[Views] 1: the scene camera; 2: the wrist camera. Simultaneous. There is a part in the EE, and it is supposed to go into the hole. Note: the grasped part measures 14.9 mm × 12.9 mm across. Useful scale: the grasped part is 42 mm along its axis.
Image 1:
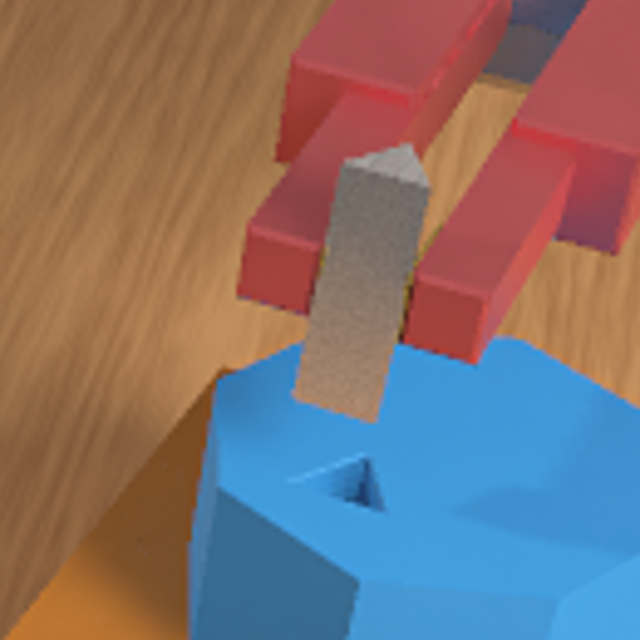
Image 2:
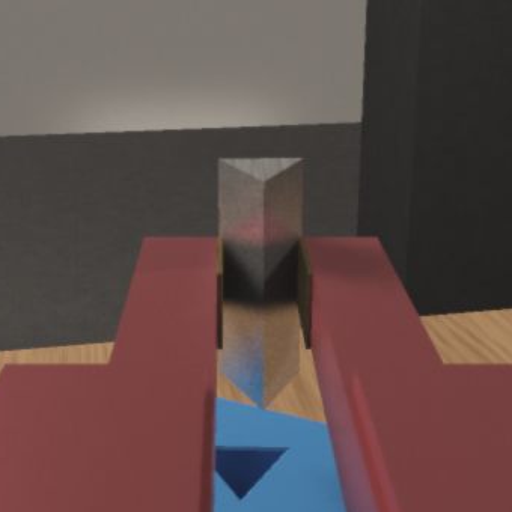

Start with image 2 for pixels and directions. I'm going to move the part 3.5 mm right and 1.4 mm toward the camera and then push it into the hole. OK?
No. That move goes the wrong way. Tilt the part's tail end 2 deg away from the camera, pivoting on its tip. Turn it 2 deg clockwise, as seen from its tail end. Shift the part 3.5 mm left and 1.4 mm toward the camera. Then guide it straight in.
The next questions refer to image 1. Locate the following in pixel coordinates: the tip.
(341,400)
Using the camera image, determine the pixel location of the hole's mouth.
(347,482)
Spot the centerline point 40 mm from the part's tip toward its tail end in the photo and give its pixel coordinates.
(391,178)
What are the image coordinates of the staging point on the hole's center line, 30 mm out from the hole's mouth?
(379,328)
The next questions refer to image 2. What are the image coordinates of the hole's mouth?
(241,463)
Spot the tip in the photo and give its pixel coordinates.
(261,384)
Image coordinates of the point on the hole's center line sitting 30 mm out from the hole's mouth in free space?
(242,317)
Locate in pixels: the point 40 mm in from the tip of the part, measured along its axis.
(261,178)
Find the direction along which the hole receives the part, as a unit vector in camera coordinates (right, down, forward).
[0.00, 0.97, 0.24]
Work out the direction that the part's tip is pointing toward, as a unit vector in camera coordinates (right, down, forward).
[0.01, 0.96, 0.28]
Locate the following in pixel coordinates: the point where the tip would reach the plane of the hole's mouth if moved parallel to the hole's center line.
(260,459)
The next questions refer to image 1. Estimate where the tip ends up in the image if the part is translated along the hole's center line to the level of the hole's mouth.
(325,479)
